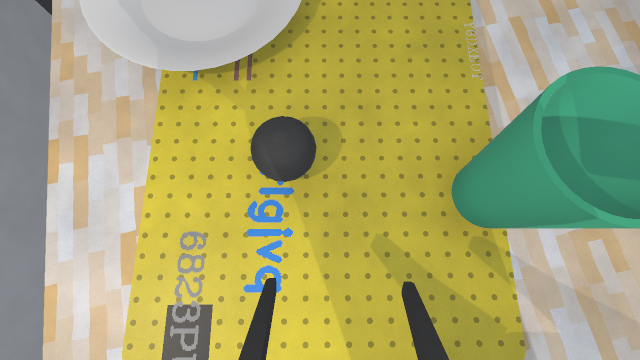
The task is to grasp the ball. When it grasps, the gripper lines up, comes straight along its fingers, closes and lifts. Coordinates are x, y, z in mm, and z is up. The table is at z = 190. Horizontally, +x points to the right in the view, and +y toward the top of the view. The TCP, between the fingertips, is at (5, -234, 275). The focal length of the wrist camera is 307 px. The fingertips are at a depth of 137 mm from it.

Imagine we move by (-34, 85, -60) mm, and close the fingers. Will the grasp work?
Yes.
